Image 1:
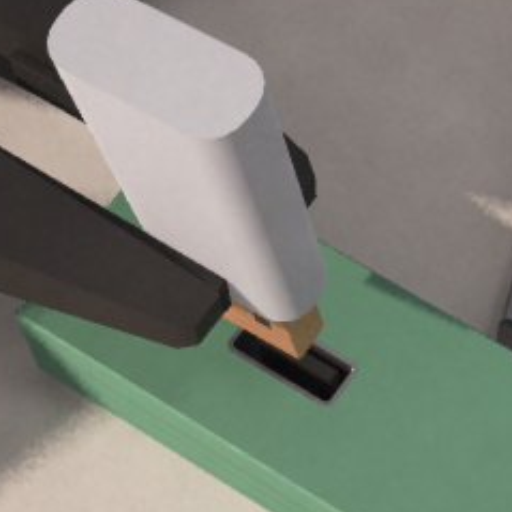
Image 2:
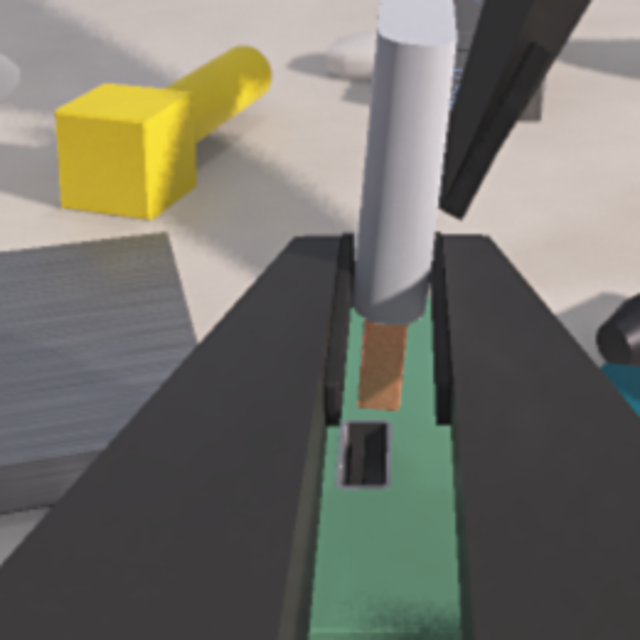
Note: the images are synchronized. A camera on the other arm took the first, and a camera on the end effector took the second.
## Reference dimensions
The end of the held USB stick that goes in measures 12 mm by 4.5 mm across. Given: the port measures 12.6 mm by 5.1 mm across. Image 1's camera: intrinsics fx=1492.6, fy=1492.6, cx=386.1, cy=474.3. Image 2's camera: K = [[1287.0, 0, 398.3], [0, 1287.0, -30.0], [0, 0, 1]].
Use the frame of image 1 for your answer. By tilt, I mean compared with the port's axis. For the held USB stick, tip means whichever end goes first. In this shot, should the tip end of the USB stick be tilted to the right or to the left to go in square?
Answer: It should be tilted to the left.

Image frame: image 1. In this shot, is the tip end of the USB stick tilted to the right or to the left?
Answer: It's tilted to the right.

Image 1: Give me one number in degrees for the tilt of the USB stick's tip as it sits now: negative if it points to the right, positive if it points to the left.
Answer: -7°

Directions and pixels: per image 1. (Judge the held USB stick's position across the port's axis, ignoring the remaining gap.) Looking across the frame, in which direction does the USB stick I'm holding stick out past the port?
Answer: To the left.

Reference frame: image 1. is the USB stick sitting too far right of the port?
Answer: no

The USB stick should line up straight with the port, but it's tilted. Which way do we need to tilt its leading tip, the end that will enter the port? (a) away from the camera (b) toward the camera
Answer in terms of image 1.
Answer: b
